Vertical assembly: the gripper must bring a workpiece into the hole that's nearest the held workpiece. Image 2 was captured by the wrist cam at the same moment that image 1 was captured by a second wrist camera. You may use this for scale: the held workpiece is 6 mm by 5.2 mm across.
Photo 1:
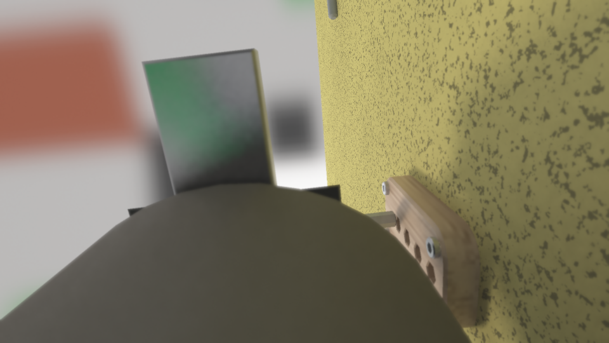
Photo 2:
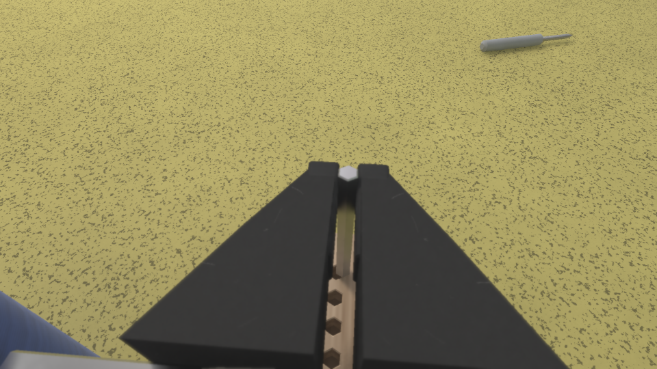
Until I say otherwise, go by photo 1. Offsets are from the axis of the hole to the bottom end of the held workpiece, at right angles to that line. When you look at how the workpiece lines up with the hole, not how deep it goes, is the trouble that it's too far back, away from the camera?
No
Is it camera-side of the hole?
Yes.
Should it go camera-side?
No.
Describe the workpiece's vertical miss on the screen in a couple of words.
Too far up
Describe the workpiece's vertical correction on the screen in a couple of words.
Move it down
